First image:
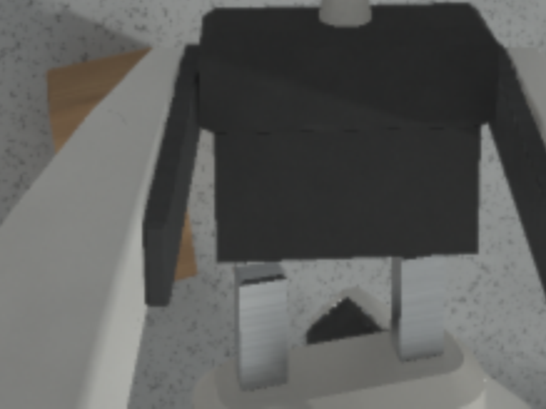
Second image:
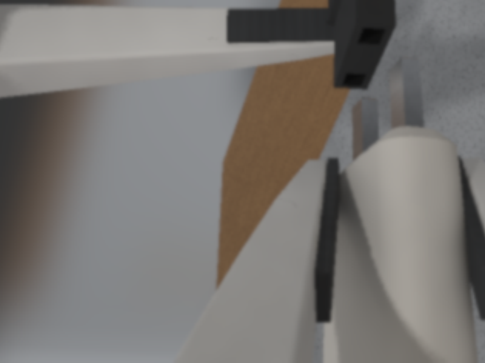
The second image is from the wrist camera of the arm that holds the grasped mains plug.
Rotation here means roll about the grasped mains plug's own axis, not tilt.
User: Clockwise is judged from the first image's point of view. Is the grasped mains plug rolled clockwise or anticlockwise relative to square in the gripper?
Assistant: anticlockwise

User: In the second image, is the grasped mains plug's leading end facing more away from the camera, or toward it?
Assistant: away

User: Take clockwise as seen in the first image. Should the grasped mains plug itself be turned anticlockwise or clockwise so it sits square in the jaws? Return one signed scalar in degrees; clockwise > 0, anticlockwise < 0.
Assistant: 21.9
